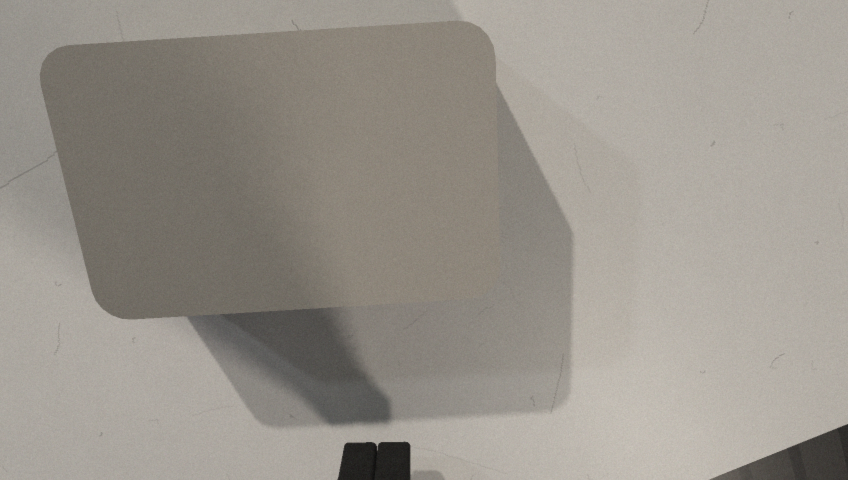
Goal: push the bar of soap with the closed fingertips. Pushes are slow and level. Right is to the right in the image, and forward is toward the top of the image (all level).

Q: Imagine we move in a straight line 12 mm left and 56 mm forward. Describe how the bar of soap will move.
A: It slides along with almost no turn.
